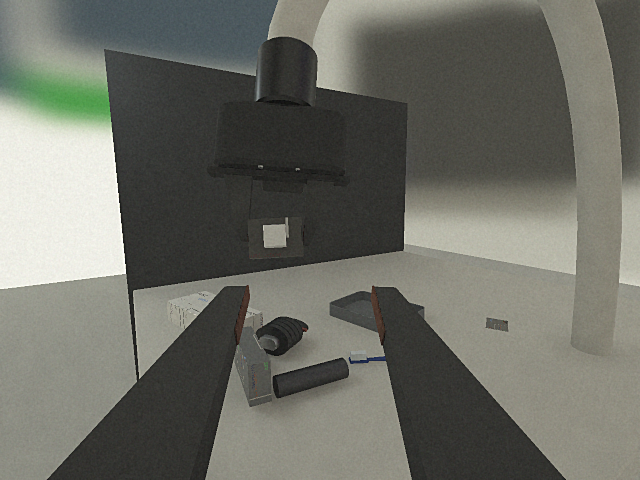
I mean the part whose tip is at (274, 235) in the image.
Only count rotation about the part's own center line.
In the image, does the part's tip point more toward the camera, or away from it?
toward
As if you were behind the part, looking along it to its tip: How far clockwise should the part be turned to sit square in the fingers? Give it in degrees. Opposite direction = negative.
-7
